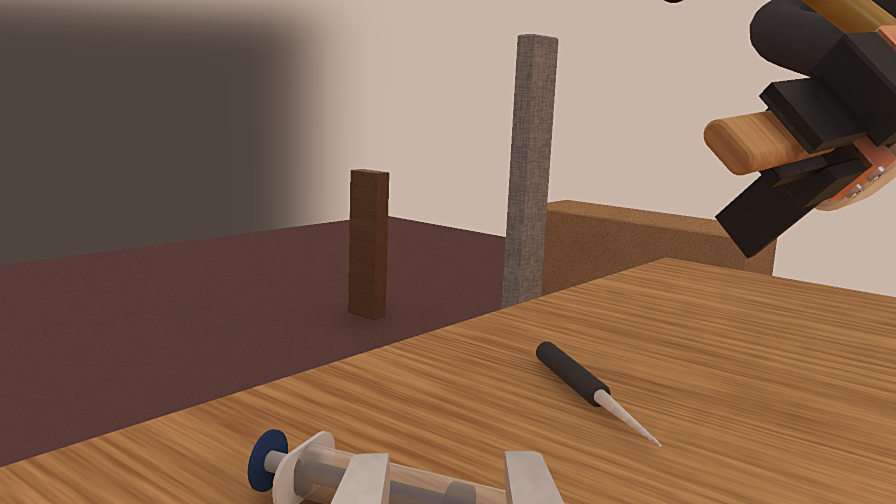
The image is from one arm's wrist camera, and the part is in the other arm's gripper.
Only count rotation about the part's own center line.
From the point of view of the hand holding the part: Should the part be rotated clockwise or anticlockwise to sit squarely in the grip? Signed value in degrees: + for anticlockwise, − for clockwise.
3
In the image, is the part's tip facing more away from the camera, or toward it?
toward
